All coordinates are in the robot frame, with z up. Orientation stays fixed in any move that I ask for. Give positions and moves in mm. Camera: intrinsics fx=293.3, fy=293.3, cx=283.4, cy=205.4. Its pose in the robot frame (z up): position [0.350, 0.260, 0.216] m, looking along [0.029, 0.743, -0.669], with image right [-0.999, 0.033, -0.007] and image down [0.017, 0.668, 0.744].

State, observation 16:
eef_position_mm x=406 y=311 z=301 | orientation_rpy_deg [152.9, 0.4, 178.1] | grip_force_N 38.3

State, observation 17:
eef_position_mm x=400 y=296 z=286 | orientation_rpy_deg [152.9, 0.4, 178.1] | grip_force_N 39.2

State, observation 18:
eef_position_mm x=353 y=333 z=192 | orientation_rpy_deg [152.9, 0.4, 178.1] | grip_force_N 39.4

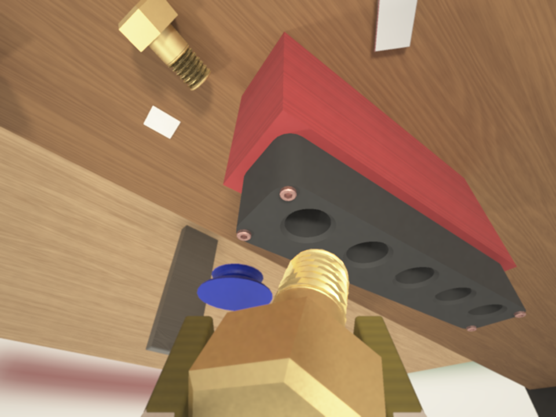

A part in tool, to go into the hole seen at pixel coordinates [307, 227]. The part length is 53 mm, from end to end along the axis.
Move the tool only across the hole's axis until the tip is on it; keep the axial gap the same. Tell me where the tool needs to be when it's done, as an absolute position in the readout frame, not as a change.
x=354 y=353 z=192

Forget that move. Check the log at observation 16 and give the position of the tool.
x=406 y=311 z=301

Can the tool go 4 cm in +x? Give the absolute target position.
x=393 y=333 z=192
